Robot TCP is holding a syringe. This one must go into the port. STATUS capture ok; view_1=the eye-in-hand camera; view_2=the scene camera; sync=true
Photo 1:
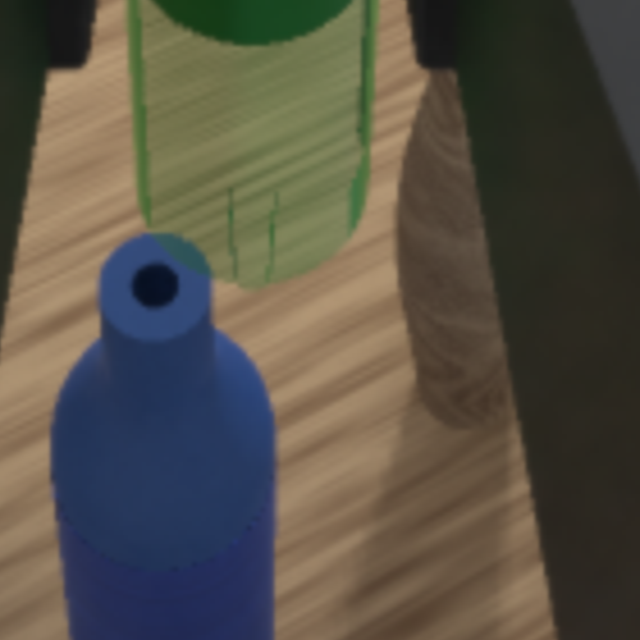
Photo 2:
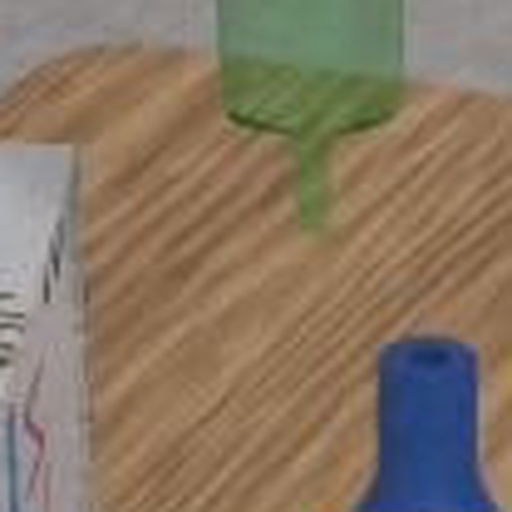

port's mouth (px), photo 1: (155, 285)
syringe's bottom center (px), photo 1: (252, 273)
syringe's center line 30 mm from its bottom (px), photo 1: (252, 40)
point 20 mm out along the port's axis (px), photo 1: (148, 149)
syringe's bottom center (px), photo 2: (312, 228)
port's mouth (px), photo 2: (427, 357)
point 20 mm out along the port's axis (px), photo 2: (427, 172)
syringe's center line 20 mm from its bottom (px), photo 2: (310, 38)
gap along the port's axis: 0.014 m
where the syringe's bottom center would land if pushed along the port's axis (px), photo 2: (314, 357)
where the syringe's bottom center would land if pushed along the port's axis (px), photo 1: (252, 366)
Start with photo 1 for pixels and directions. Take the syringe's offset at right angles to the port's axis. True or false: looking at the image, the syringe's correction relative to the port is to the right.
False
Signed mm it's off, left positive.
-8 mm
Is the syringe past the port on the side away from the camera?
No
